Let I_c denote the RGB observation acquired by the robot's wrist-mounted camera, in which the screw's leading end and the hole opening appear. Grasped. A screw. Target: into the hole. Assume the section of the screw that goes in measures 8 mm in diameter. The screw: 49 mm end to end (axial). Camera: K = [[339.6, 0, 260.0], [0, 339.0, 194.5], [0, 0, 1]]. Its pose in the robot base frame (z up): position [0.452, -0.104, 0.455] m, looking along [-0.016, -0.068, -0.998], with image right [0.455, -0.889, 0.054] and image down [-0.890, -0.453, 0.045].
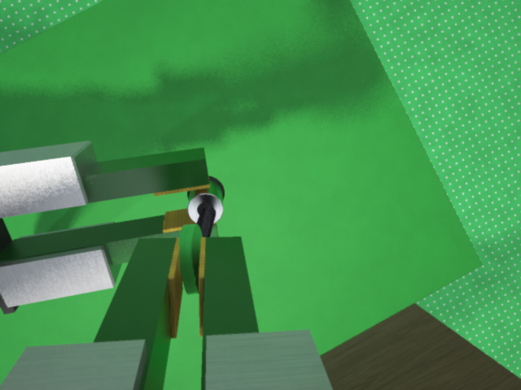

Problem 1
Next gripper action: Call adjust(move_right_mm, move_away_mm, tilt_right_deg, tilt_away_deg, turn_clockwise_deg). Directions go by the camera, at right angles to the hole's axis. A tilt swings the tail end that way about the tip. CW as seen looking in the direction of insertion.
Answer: adjust(-1.5, 0.1, 9, -5, 0)

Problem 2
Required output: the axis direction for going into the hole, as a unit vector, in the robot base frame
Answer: [0.26, 0.23, -0.94]

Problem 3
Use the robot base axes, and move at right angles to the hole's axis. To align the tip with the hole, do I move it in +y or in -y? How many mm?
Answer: +y, 1 mm

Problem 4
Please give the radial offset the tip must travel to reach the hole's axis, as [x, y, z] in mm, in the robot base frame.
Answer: [-0.8, 1.3, 0.1]

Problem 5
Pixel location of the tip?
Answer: (208, 212)

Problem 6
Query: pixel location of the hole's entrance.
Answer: (205, 210)

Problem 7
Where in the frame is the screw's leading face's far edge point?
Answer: (208, 219)

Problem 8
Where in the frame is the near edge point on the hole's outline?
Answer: (205, 202)

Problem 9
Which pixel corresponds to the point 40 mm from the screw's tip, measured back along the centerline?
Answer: (192, 262)

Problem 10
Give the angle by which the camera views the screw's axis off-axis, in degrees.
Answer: 30.9 deg

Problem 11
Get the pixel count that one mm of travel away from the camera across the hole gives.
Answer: 1.8

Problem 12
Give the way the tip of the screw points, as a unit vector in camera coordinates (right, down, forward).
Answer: [0.02, -0.45, 0.89]

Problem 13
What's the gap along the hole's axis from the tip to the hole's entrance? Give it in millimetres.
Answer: 3 mm

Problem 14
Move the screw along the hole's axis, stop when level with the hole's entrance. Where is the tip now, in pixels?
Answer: (208, 209)

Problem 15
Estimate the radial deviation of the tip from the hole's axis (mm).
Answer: 2 mm
